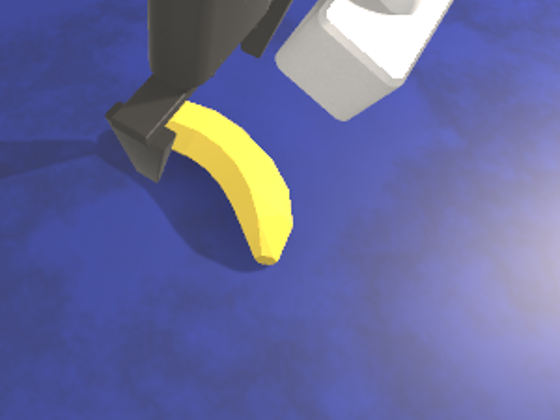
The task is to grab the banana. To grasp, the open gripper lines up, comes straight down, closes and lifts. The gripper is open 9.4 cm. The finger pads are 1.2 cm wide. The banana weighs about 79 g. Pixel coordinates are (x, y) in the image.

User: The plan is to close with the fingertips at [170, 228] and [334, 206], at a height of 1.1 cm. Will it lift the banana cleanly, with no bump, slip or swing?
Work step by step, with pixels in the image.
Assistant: Way in: clear.
The fingers overlap it by 1.7 cm from their tips.
Width at the pads: 3.1 cm
Once gripped, the pads press on it about 10° from head-on.
Weight: about 79 g
Center of mass: [219, 159], 4.3 cm horizontally from the middle of where it's gripped
The pads can hold that.
Answer: Yes.
